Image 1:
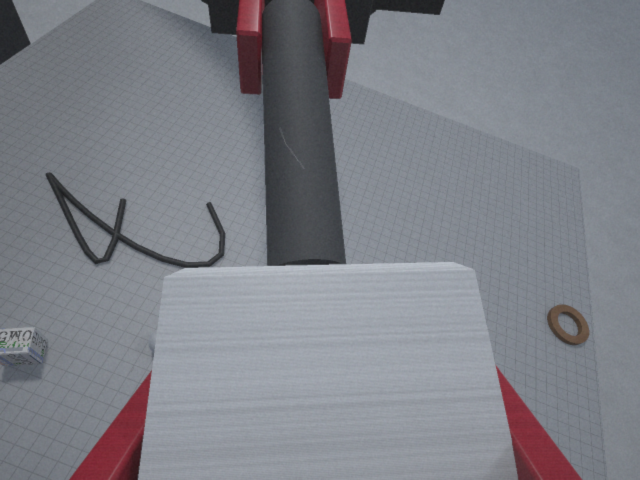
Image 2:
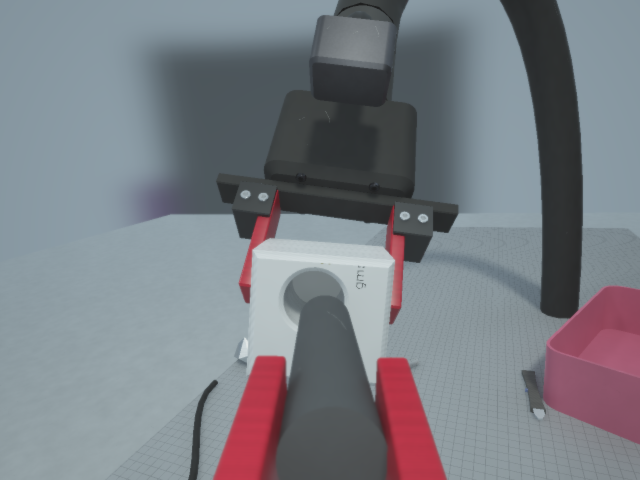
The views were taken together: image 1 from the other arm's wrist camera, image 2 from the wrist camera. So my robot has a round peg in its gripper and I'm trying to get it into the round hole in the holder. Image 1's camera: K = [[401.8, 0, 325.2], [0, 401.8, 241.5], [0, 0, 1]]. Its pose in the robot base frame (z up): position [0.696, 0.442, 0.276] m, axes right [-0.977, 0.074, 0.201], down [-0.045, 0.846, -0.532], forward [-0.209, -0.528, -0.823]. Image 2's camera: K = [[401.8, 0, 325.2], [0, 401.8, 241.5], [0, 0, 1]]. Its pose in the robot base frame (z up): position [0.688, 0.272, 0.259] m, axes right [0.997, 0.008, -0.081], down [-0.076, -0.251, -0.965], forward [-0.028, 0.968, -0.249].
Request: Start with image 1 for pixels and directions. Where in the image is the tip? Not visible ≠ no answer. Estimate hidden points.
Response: [307, 272]
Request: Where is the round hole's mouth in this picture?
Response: [330, 290]
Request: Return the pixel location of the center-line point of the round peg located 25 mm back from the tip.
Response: [301, 176]
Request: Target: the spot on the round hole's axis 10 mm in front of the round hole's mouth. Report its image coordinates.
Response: [327, 246]
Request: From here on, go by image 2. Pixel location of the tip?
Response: [324, 320]
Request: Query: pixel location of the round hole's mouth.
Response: [313, 302]
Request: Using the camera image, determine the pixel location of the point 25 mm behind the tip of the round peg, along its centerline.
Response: [326, 344]
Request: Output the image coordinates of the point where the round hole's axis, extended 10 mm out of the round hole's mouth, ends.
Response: [312, 310]
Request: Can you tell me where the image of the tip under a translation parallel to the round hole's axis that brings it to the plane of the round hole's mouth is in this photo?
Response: [325, 315]
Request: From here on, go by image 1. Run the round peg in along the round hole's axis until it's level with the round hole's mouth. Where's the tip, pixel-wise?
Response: [308, 297]
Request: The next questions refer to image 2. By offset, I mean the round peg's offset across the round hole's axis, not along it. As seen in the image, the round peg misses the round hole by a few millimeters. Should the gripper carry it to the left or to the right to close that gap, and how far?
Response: To the left, 5 mm
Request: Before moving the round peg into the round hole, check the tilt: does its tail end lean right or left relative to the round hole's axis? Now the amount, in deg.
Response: 2 degrees right
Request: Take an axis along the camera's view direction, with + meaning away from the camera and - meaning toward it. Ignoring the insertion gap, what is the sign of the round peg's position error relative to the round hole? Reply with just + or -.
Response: +
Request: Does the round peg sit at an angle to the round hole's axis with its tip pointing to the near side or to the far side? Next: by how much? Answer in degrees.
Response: 2 degrees to the far side
